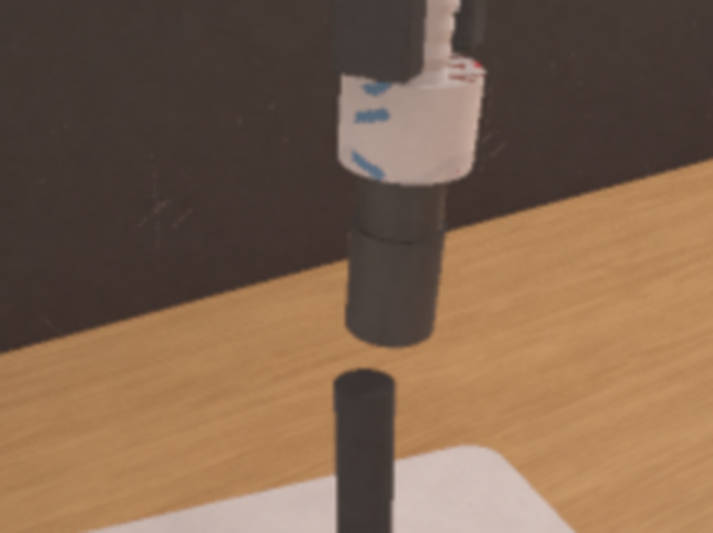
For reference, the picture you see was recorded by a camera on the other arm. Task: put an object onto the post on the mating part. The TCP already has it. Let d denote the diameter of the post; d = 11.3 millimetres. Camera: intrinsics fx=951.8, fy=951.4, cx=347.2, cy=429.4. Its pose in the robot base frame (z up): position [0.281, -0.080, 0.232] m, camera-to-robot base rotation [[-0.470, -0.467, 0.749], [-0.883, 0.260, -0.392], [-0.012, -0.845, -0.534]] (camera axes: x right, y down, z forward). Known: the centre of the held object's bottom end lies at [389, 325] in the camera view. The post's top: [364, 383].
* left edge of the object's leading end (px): [344, 323]
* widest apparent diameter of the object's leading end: 89 px
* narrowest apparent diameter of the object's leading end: 45 px
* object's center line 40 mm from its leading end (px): [409, 107]
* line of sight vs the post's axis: 61°
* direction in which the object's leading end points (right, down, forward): [-0.06, 0.80, 0.59]
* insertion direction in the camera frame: [0.01, 0.85, 0.53]
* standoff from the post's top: 7 mm
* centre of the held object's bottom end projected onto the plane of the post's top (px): [388, 358]
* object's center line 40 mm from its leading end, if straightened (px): [392, 102]
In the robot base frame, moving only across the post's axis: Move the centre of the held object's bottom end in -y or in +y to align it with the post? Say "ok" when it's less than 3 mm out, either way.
+y
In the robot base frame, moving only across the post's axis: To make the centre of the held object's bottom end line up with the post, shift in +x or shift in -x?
-x
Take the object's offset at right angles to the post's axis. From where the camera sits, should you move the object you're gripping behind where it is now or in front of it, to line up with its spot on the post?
In front
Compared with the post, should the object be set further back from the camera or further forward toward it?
Further forward
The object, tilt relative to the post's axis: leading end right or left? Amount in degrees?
left, 4°
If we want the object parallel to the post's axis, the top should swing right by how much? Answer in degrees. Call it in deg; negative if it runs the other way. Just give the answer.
-4
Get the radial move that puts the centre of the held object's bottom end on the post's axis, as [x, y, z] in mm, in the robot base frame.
[-6.1, 8.6, 0.0]
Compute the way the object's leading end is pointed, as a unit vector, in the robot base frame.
[0.09, 0.03, -1.00]
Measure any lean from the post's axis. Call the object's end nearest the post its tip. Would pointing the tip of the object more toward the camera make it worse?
No
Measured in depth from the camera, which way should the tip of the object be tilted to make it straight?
Toward the camera
